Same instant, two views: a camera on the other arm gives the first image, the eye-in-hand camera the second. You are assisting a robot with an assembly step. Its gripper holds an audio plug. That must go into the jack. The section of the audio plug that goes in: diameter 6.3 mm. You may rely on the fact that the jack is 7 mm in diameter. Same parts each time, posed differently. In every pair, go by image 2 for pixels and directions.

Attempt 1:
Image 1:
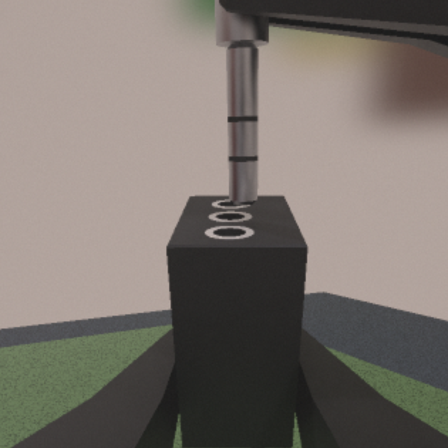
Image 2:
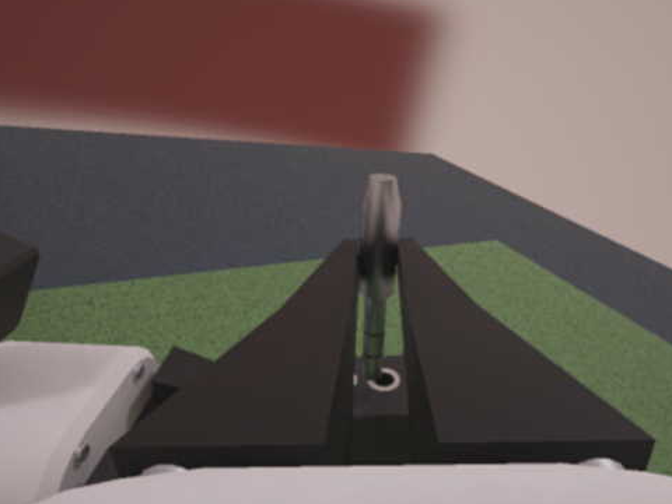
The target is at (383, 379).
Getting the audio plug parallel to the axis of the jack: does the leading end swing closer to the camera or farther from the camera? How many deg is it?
farther, 1°

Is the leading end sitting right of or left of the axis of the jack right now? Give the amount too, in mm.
left, 3.8 mm

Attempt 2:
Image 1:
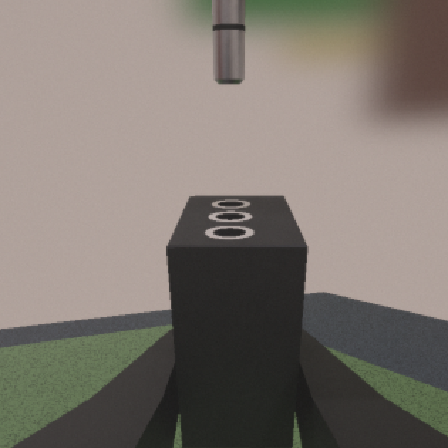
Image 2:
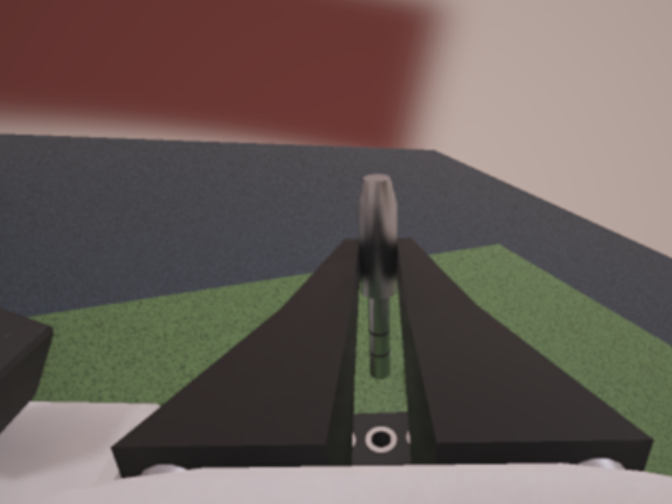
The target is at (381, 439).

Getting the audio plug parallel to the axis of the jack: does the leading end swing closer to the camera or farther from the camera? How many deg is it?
0°

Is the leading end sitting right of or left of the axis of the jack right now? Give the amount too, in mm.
0.0 mm
